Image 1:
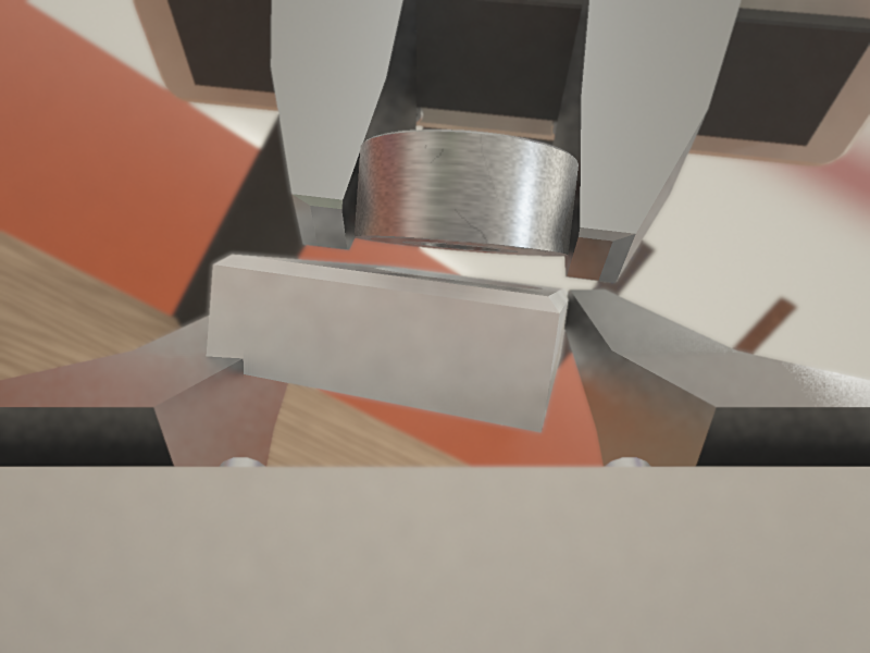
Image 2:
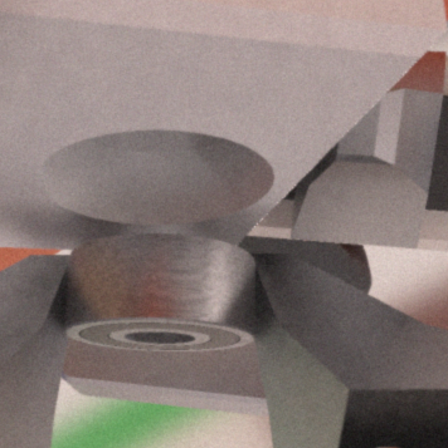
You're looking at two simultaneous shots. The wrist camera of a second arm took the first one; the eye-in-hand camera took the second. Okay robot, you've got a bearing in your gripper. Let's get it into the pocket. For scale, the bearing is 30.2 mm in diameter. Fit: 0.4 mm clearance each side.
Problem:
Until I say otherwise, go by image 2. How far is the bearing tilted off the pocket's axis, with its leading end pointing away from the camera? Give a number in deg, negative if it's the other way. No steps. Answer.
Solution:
1
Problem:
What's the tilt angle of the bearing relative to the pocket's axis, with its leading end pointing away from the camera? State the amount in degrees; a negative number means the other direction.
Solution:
1
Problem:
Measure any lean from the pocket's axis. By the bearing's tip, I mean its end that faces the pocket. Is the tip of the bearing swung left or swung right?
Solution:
It's swung right.
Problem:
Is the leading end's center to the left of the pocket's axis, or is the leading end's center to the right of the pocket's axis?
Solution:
Right
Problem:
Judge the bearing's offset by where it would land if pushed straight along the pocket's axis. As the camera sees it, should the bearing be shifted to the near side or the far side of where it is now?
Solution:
the near side
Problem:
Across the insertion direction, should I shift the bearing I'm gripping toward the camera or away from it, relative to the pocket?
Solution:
I should shift it toward the camera.
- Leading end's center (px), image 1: (460,247)
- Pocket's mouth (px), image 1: (457,277)
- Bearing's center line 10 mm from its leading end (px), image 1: (466,175)
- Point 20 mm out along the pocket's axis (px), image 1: (472,166)
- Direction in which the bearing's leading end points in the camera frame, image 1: [-0.09, 0.99, 0.10]
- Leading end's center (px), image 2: (162,263)
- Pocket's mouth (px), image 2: (156,186)
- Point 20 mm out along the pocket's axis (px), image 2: (156,334)
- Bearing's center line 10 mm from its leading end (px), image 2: (160,323)
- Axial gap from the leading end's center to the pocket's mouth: 4.9 mm
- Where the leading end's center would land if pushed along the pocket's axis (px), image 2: (162,235)
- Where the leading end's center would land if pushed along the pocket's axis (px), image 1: (455,281)
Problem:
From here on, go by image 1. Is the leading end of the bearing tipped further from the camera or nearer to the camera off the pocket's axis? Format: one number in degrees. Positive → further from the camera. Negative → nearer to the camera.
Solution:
-1
